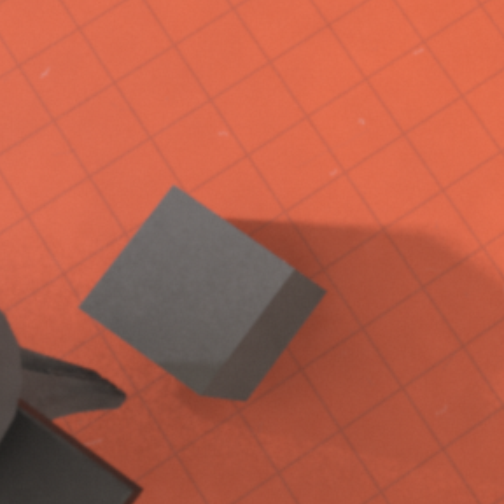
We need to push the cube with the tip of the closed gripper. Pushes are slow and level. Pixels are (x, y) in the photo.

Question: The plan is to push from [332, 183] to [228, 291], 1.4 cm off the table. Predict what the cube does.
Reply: It slides along with almost no turn.
